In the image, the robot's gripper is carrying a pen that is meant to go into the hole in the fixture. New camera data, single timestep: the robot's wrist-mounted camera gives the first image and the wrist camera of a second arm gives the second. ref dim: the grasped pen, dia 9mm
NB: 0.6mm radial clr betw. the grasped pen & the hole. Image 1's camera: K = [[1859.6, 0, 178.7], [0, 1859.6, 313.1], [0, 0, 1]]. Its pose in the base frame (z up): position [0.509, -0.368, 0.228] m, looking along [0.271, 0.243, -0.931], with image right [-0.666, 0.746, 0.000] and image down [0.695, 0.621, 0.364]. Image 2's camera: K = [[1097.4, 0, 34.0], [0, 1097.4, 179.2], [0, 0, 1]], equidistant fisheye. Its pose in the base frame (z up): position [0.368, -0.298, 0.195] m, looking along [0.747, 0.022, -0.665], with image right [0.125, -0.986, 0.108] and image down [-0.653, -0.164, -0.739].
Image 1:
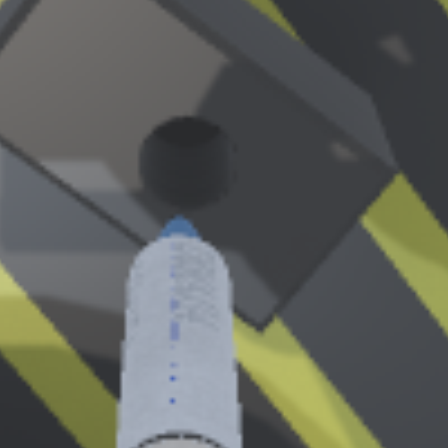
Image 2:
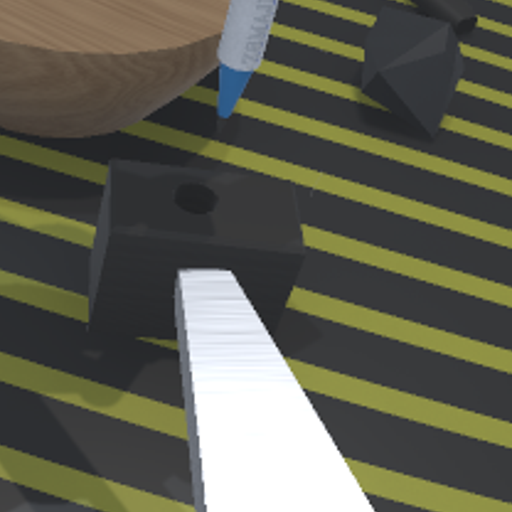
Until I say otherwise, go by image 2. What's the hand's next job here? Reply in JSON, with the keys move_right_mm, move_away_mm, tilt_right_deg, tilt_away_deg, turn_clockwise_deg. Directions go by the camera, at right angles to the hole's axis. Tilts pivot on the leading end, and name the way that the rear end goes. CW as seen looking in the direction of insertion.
{"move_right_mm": -1.0, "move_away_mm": -0.4, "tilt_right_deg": 0, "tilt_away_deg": 0, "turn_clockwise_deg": 0}
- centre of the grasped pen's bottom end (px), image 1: (179, 215)
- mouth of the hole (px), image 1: (188, 164)
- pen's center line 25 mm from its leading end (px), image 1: (179, 306)
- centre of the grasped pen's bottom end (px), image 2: (218, 131)
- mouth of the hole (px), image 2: (195, 197)
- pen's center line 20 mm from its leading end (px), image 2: (239, 55)
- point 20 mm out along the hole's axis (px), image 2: (214, 128)
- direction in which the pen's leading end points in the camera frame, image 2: [-0.11, 0.74, 0.66]
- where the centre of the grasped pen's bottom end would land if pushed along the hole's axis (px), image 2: (200, 197)
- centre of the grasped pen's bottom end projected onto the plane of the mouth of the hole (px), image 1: (179, 159)
